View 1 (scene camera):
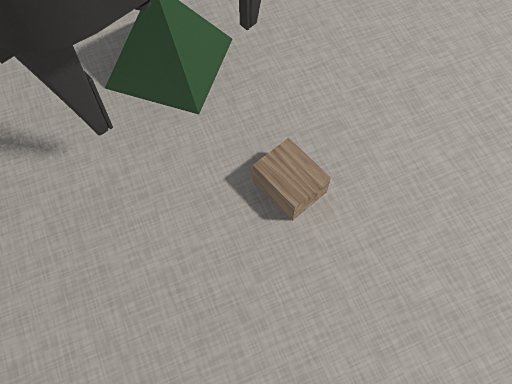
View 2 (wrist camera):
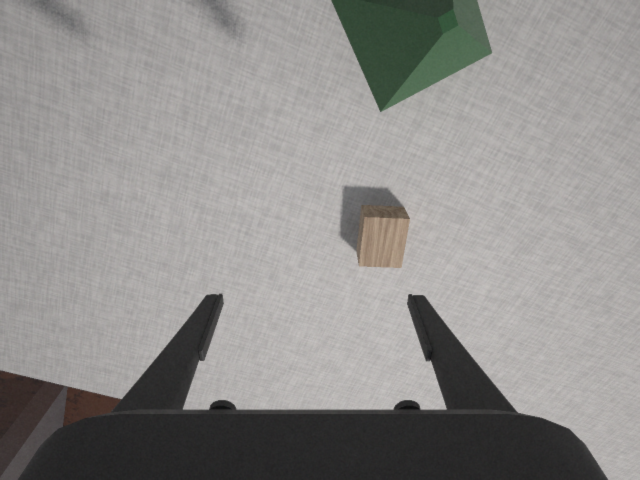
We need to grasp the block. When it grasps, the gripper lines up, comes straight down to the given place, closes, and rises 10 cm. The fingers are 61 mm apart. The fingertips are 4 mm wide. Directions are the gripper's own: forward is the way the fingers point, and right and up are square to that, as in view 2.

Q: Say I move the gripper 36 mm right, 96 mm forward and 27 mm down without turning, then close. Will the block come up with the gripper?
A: Yes.

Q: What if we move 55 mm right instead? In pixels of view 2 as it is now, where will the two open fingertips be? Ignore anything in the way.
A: [390, 298] and [572, 299]

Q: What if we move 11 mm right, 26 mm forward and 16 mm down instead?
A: [266, 292] and [416, 292]

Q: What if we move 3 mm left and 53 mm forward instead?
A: [240, 227] and [376, 227]

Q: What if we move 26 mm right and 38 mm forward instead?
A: [304, 243] and [450, 244]
